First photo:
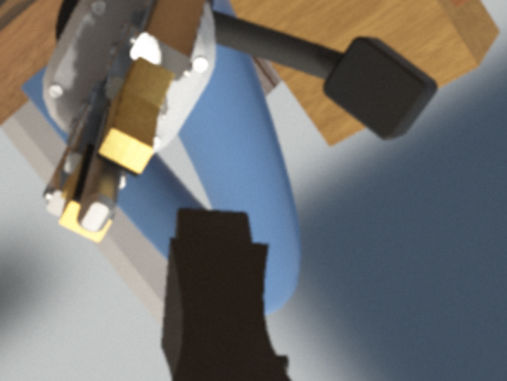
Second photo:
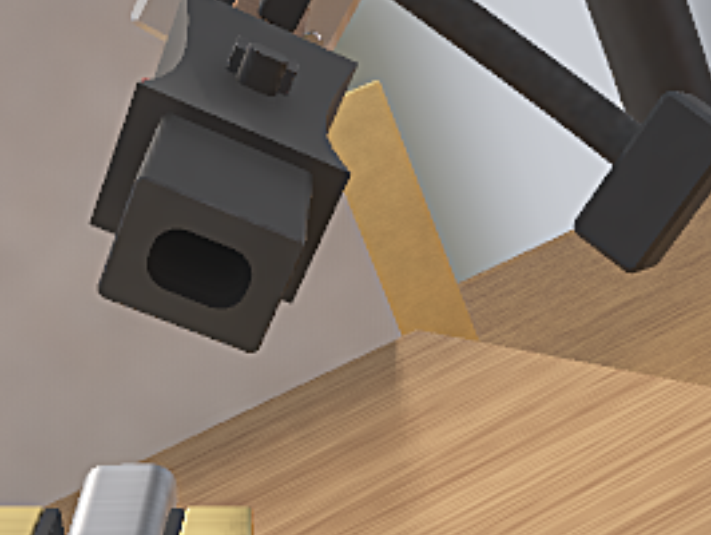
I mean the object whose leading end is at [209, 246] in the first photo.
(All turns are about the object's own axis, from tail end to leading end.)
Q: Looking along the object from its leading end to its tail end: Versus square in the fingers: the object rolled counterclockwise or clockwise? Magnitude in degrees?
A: Counterclockwise, 6.4°
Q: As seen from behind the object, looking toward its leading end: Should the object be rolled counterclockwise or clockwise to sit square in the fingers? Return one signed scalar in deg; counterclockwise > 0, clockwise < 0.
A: 6.4
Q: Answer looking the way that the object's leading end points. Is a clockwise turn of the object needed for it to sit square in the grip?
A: No
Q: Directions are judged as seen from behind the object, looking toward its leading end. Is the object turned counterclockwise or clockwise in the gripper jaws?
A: Clockwise
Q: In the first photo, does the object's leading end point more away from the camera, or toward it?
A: Away
